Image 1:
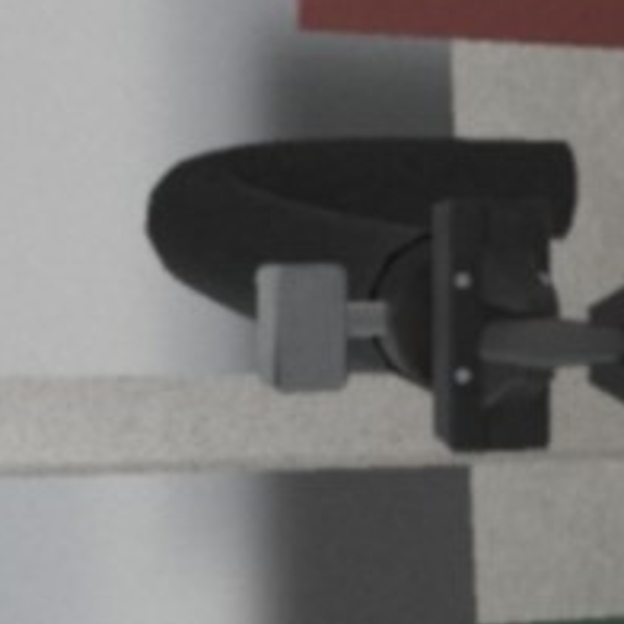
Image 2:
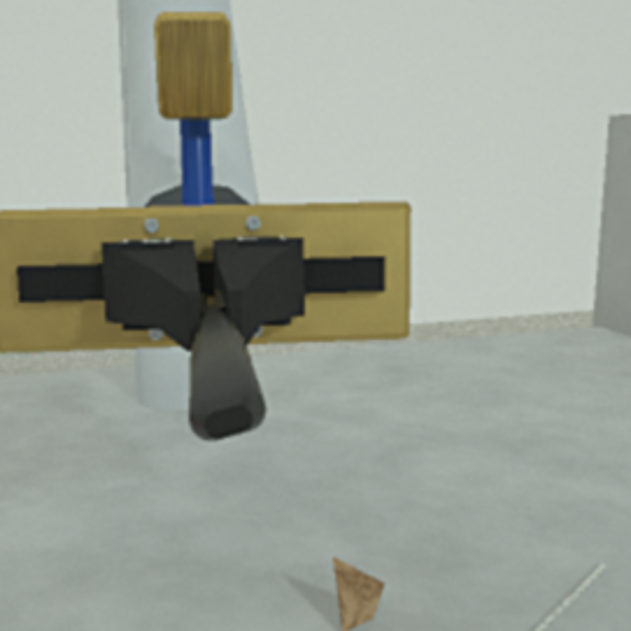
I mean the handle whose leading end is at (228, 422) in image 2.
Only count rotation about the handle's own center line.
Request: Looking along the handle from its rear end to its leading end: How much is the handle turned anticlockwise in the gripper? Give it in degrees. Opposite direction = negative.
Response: -14
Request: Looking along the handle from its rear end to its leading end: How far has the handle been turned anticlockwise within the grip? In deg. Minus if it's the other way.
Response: -14
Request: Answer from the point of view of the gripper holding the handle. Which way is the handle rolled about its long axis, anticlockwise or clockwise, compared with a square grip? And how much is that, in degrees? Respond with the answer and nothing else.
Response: Clockwise, 14 deg
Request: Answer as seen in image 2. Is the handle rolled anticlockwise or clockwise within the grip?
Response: Anticlockwise
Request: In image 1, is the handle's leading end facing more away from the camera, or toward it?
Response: Away
